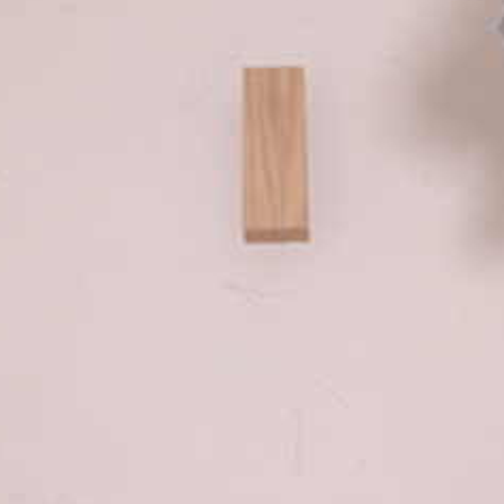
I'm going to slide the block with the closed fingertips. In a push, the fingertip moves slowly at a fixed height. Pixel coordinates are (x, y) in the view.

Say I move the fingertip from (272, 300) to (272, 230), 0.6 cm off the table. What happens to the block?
It slides along with almost no turn.
